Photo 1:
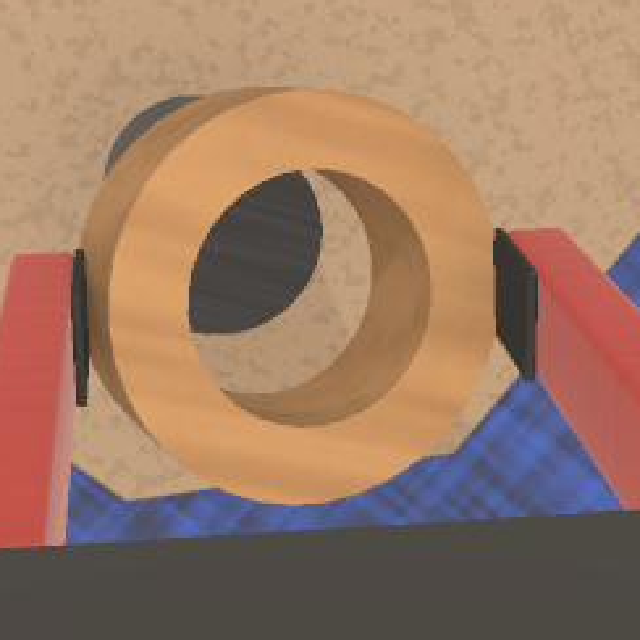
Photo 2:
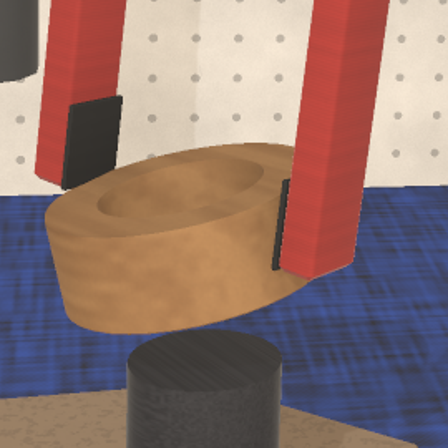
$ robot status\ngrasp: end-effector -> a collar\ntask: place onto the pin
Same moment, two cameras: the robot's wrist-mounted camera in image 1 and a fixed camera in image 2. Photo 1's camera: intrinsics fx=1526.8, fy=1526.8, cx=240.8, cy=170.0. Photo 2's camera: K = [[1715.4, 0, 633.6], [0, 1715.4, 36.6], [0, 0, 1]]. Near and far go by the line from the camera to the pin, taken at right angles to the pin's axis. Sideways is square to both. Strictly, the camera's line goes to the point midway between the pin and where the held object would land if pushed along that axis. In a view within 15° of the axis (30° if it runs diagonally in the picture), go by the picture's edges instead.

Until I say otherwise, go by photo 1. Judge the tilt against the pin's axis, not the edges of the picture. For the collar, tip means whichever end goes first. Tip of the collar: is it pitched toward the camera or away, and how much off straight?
Away, 1.7°

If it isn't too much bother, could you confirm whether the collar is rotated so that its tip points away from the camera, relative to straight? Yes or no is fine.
Yes

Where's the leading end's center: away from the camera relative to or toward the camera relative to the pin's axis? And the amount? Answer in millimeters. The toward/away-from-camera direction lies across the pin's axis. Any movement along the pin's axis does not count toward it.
away, 2.8 mm

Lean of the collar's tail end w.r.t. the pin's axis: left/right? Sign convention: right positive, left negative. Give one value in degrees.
12.1

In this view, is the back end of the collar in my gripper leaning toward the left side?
No

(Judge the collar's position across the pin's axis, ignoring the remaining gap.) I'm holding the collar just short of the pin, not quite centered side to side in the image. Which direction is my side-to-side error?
Rightward.
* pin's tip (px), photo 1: (221, 236)
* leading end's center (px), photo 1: (262, 277)
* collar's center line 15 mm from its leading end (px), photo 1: (307, 296)
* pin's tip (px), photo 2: (205, 359)
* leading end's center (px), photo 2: (200, 278)
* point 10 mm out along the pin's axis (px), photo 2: (206, 304)
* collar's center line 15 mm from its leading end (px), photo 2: (183, 196)
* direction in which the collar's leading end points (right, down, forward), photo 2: [0.13, 0.96, 0.25]
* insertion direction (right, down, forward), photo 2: [-0.08, 0.97, 0.22]
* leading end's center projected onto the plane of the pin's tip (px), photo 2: (198, 351)
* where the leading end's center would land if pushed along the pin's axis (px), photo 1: (245, 248)

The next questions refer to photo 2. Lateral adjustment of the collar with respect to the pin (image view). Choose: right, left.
Right

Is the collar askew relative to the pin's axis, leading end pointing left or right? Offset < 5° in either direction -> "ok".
right

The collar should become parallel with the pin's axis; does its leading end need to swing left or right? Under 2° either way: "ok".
left
